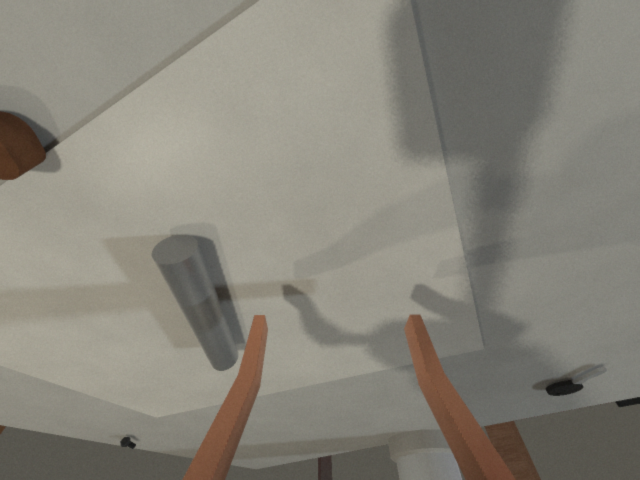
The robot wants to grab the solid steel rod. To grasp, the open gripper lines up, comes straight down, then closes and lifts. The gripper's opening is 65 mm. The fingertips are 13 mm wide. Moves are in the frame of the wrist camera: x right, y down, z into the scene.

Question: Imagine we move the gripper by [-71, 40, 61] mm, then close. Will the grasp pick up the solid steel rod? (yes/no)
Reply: yes

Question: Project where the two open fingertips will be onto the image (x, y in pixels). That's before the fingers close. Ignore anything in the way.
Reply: [179, 354] and [274, 353]

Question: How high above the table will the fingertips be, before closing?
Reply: 6 mm

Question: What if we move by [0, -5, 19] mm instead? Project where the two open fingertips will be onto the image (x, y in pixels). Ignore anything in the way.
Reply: [273, 302] and [395, 302]
